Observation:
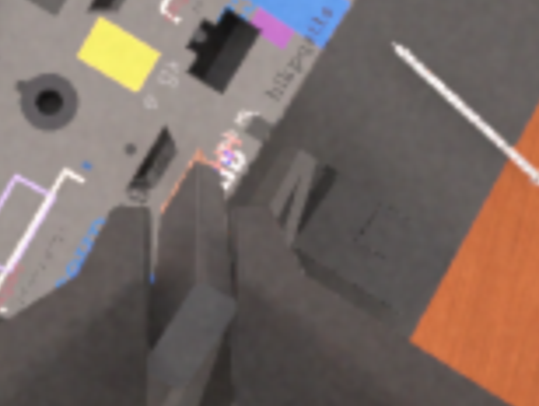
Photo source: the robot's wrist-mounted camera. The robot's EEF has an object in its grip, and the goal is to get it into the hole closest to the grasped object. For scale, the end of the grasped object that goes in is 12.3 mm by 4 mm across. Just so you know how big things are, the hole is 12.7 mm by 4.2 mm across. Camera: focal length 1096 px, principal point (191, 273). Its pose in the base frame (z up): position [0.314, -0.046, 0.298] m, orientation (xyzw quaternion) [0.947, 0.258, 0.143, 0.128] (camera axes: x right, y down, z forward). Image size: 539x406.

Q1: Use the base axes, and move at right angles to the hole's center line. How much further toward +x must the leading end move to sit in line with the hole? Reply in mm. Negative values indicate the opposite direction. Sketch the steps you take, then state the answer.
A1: Move to the right ≈ -5.4 mm, along [0.84, 0.54, 0.00]
Move toward the bottom of the picture ≈ -3.2 mm, along [0.54, -0.84, 0.00]
x: -5.4 × 0.84 + -3.2 × 0.54 = -6.3 mm
So: -6.3
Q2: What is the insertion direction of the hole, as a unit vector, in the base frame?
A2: [0.00, 0.00, -1.00]
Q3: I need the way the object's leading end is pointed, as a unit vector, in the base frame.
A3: [0.18, 0.11, -0.98]
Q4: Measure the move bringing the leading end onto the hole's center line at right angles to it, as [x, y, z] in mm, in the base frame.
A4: [-6.3, -0.2, 0.0]
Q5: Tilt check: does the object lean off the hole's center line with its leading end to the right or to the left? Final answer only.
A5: right
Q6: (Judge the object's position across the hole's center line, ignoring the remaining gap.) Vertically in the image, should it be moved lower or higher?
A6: Higher
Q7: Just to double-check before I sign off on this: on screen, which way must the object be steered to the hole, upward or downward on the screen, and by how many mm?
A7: Upward, 3.2 mm
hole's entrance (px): (155, 163)
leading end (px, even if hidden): (190, 184)
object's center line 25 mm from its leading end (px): (190, 227)
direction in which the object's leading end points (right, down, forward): [0.00, -0.32, 0.95]
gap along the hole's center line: 2.0 mm
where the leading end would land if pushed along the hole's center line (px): (188, 181)
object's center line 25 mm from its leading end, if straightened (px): (226, 226)
